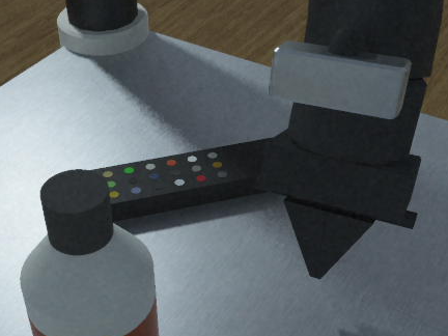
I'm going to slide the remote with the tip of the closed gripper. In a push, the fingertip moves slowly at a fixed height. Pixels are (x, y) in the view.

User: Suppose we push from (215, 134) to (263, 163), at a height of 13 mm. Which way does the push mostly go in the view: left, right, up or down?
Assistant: right

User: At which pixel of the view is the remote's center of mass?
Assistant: (191, 178)

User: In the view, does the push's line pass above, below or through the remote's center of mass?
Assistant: Above it

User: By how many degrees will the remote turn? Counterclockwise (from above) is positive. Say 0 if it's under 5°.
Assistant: -17
